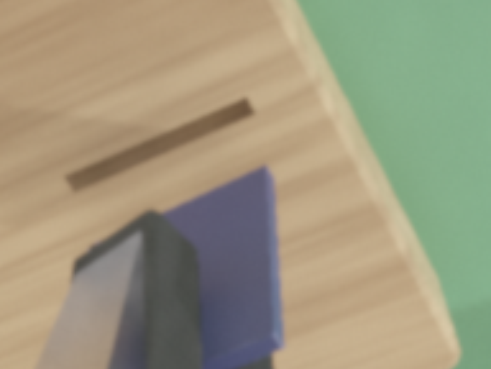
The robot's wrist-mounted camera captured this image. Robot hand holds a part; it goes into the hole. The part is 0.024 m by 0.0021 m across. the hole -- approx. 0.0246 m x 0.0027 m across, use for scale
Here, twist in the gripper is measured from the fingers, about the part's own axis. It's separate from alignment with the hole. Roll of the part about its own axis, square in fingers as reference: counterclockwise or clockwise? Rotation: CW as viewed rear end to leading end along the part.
Clockwise

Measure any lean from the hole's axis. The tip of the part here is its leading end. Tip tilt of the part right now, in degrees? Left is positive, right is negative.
-3°

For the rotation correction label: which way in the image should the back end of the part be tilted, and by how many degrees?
Right, 3°

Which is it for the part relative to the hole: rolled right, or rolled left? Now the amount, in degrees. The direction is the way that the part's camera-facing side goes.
3° left

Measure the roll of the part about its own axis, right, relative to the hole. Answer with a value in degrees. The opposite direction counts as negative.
-3

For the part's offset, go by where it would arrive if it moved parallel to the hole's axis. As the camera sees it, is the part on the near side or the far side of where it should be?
the far side

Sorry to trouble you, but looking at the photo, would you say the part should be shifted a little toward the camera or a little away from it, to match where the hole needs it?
toward

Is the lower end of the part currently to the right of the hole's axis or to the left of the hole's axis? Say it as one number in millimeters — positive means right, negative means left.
2.6

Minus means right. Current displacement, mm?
-2.6 mm

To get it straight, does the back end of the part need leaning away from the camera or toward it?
Away from the camera

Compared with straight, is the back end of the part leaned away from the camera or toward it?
Toward the camera

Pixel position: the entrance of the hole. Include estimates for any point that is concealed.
(158, 145)

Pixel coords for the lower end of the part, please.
(180, 211)

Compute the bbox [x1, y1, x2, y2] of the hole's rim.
[63, 96, 256, 192]

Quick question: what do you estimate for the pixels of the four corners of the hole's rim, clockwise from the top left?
(63, 176), (246, 96), (256, 114), (74, 192)

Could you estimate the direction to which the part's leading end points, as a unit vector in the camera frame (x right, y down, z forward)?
[0.10, -0.42, 0.90]

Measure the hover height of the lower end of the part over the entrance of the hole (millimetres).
4.4

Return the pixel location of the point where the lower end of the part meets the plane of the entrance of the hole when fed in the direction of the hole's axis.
(179, 190)
